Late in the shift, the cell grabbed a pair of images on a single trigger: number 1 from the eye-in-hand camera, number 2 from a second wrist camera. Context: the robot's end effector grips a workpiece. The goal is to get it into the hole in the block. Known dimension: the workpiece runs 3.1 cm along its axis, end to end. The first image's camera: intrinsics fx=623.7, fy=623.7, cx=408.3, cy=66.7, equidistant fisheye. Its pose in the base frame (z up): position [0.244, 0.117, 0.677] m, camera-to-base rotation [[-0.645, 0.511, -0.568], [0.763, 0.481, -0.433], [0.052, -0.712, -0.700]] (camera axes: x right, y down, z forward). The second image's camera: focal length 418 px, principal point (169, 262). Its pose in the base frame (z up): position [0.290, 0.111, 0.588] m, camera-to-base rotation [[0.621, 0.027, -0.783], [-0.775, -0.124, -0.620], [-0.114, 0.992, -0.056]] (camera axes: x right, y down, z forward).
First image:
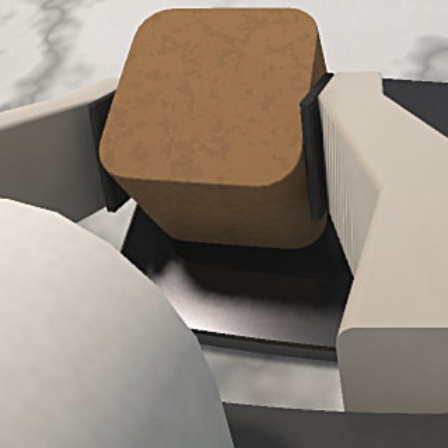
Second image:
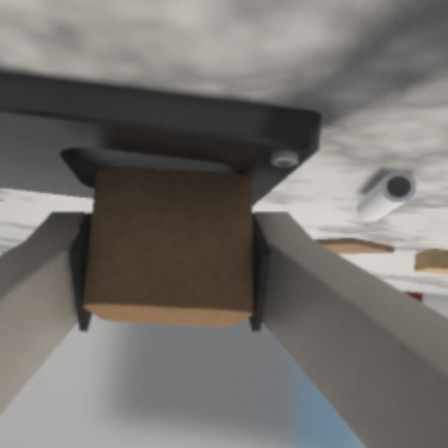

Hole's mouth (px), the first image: (273, 185)
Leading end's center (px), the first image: (248, 165)
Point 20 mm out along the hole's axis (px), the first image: (262, 129)
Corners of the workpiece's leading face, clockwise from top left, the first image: (187, 91), (339, 95), (324, 250), (154, 237)
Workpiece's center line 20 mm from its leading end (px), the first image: (224, 119)
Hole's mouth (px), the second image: (153, 180)
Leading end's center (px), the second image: (173, 200)
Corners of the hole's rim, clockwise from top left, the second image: (49, 142), (254, 167), (223, 206), (86, 189)
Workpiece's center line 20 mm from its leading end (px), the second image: (169, 273)
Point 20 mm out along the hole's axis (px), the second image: (145, 255)
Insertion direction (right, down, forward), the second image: [0.11, -0.99, 0.06]
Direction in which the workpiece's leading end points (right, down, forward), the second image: [0.05, -0.97, 0.23]
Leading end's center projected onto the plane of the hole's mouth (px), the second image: (174, 185)
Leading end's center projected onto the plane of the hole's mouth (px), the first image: (251, 176)
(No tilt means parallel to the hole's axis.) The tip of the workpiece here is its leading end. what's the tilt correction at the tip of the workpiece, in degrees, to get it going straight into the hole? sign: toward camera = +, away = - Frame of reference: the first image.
+8.5°
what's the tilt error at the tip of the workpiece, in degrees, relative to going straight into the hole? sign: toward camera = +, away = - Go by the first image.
-8.5°
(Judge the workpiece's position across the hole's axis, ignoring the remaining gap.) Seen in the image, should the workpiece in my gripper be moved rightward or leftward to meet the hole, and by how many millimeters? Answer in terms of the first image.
Rightward, 4.5 mm
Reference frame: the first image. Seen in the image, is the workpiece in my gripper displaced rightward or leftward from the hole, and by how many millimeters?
Leftward, 4.5 mm
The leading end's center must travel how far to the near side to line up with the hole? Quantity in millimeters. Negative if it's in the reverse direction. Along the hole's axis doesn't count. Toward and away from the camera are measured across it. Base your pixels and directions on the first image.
3.9
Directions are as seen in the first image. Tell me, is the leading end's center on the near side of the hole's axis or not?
No
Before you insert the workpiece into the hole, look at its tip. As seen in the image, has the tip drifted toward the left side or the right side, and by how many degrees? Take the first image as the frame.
The right side, 7.1 degrees
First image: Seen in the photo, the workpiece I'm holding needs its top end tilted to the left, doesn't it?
No
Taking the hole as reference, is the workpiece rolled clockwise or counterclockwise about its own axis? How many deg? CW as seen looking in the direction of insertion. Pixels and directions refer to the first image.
1.3° counterclockwise
